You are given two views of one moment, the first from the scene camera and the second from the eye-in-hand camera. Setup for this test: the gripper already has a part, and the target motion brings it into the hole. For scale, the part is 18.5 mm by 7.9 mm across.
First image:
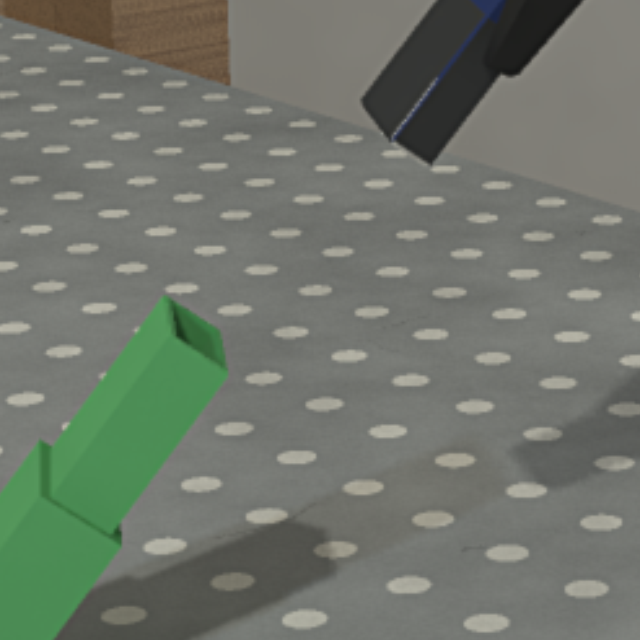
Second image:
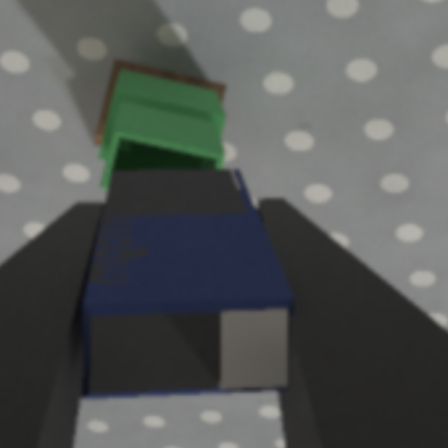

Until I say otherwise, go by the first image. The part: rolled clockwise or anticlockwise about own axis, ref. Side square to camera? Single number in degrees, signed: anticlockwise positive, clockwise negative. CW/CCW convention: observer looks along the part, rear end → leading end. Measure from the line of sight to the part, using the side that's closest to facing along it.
+27
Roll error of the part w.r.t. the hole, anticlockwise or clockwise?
anticlockwise
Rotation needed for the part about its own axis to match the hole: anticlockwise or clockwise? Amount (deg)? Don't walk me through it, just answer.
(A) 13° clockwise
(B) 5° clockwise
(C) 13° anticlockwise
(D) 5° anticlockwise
A
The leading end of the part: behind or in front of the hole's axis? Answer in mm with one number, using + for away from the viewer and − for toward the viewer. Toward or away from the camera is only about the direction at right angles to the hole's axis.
+1.6
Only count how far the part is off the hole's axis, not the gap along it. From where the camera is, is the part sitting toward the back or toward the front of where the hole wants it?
back
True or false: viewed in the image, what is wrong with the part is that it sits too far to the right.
True
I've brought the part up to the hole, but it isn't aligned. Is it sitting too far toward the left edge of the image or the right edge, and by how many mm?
The right edge, 6.6 mm
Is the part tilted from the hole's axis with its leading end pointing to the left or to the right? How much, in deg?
left, 1°
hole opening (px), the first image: (196, 332)
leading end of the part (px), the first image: (392, 135)
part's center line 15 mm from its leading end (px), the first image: (449, 61)
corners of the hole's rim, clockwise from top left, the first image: (171, 300), (216, 329), (222, 366), (176, 336)
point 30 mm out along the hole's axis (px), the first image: (306, 183)
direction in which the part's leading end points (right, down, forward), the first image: [-0.61, 0.79, 0.05]
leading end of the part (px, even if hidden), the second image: (175, 196)
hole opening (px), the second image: (163, 170)
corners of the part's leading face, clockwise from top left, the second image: (116, 175), (233, 172), (233, 218), (115, 221)
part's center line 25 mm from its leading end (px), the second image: (180, 248)
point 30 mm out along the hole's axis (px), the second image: (164, 215)
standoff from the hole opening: 44.2 mm
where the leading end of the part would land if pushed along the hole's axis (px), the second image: (171, 135)
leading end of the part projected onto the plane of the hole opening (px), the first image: (231, 354)
